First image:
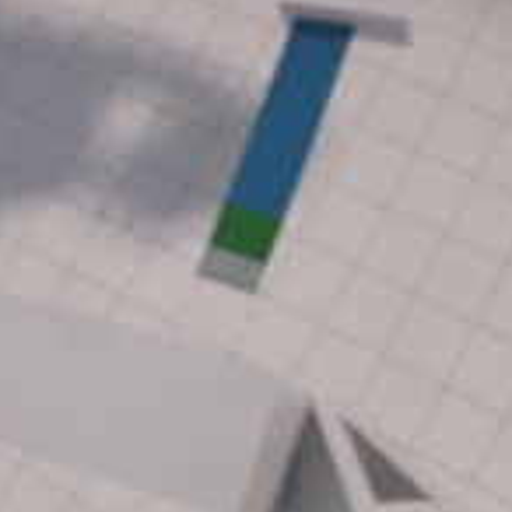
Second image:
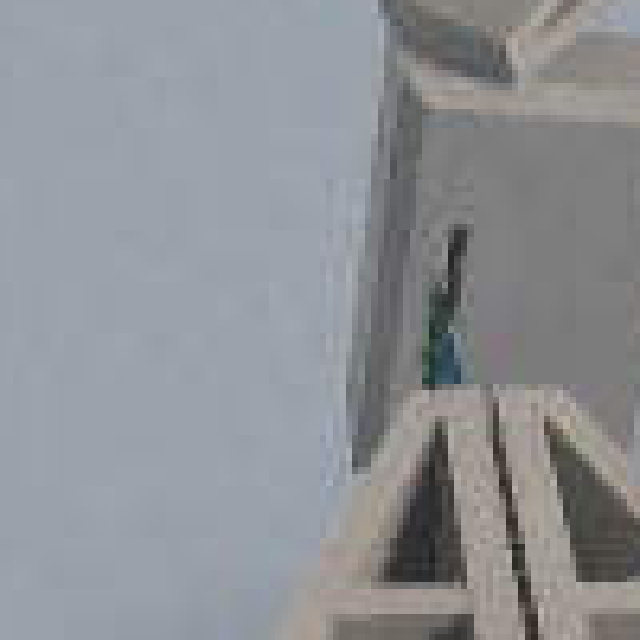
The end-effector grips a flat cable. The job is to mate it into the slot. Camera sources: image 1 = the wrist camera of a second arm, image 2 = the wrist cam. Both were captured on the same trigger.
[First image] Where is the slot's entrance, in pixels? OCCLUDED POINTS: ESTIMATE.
(182, 356)

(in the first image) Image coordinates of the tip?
(224, 285)

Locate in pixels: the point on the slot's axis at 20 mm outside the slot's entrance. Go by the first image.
(231, 199)

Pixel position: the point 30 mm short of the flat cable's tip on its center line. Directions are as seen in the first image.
(308, 66)

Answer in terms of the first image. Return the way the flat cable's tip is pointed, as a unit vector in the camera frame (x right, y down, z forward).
[-0.38, 0.93, -0.02]

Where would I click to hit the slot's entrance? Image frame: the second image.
(452, 279)

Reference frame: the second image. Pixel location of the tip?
(427, 315)

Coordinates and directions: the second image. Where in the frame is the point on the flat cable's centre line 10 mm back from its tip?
(438, 366)

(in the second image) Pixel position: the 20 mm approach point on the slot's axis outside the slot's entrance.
(476, 395)

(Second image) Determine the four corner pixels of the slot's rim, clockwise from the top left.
(452, 230), (465, 231), (452, 326), (439, 325)

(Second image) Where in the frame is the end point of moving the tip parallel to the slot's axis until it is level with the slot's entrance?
(417, 260)

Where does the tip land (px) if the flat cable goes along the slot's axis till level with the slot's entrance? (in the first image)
(200, 363)

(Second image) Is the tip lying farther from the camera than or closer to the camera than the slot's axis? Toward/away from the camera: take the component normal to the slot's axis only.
Closer

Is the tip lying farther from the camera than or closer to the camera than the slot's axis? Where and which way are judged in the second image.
Closer

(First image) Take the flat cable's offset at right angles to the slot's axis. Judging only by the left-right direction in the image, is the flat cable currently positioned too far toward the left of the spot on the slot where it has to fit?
No

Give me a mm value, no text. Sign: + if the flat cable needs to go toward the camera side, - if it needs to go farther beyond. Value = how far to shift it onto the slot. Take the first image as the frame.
2

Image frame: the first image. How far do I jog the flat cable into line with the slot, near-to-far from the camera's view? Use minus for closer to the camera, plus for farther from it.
-2 mm
